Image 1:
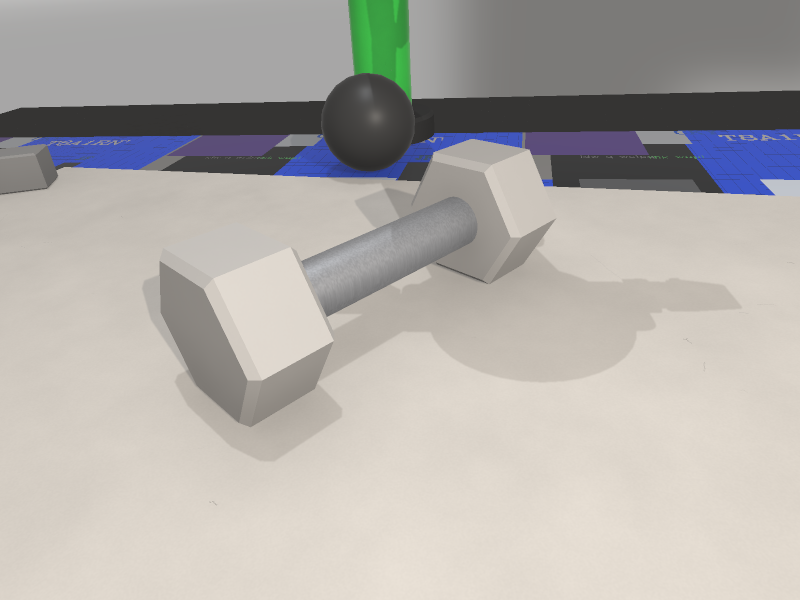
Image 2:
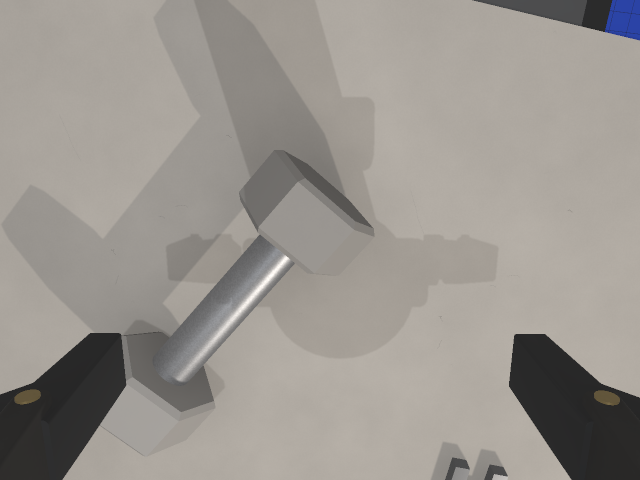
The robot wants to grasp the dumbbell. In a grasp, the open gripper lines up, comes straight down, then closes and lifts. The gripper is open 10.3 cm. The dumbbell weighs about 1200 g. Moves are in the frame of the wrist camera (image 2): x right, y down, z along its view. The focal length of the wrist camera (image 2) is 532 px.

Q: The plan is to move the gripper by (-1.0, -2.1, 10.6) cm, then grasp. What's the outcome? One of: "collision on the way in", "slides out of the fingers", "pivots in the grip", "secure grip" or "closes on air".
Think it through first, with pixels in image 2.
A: Open fingertips: (186, 264) and (408, 264)
Their height above the table: 6.3 cm
Way in: clear.
Between the pads: nothing. They close 0.4 cm short of it.
Answer: closes on air
